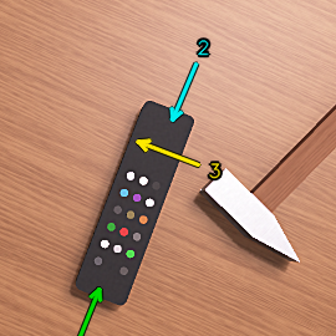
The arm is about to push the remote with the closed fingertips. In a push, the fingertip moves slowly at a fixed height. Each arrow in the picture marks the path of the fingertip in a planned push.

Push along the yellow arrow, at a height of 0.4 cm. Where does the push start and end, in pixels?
From (198, 164) to (138, 141)

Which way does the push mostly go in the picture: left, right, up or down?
left

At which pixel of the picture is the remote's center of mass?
(134, 202)

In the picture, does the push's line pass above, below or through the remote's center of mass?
Above it

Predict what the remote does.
It slides, and turns counterclockwise by about 25° (seen from above).
